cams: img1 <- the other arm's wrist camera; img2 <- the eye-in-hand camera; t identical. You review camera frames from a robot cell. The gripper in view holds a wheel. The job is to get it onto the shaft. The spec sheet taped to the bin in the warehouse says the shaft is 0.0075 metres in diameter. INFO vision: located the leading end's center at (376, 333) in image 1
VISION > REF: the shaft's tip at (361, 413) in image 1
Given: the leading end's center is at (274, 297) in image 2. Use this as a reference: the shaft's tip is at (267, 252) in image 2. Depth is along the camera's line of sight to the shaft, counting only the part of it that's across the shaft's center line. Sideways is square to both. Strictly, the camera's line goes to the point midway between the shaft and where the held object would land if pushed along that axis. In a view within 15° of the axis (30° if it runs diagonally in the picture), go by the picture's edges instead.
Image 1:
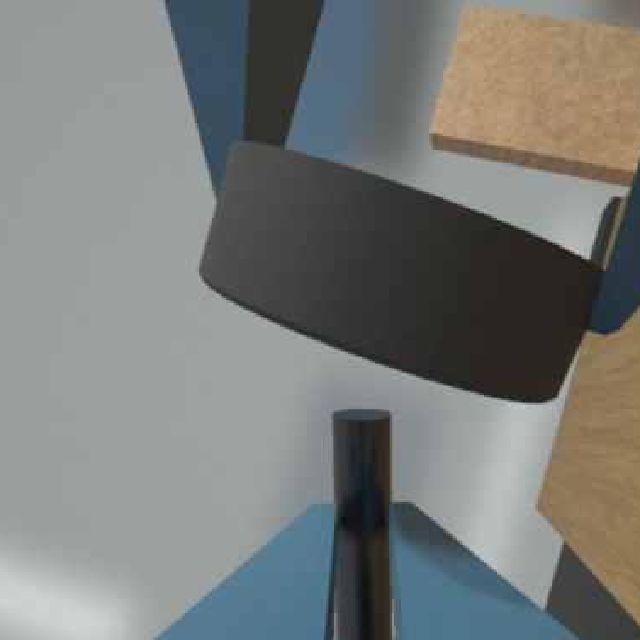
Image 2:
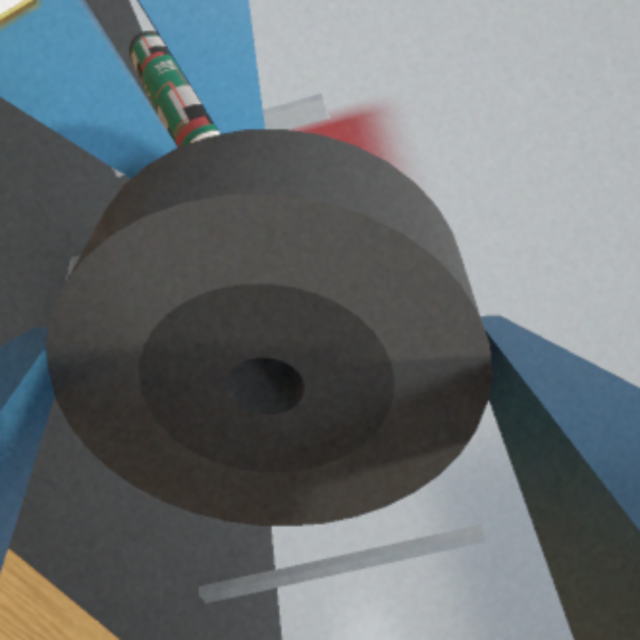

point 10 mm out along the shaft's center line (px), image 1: (360, 332)
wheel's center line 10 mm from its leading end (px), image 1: (405, 253)
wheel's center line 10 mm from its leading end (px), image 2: (268, 356)
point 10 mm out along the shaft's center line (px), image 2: (289, 290)
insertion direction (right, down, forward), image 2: [-0.27, -0.38, 0.88]
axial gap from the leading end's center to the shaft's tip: 9.9 mm
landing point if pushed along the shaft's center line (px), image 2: (253, 258)
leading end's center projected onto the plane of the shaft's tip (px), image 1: (377, 414)

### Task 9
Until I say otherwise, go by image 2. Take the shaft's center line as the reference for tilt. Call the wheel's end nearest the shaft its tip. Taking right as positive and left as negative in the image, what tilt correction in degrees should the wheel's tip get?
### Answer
-20°

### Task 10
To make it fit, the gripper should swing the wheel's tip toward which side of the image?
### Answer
Left

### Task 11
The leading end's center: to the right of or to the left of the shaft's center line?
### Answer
left
